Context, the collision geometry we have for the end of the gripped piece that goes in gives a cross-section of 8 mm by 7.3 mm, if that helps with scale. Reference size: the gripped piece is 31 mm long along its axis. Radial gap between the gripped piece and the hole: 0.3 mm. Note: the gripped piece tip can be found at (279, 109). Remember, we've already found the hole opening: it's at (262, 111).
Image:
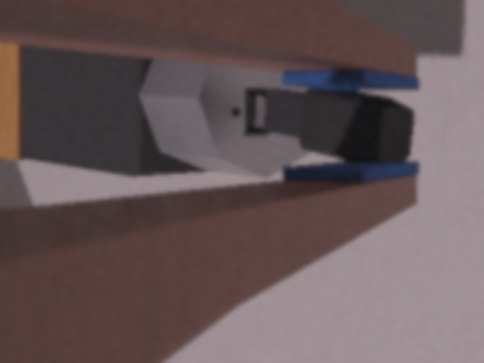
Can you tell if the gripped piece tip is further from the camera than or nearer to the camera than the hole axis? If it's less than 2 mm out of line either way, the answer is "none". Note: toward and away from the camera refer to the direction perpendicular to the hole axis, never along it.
Nearer
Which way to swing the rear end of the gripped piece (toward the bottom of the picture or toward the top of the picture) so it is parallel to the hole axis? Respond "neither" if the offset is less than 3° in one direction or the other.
Up
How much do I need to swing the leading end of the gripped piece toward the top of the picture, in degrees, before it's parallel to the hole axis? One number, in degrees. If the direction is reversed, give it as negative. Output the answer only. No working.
-6
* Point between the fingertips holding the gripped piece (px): (384, 125)
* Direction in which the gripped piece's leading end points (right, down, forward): [-0.77, -0.15, 0.62]
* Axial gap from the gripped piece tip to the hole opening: 9.9 mm
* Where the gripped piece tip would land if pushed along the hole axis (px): (247, 107)
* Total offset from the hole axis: 3.9 mm
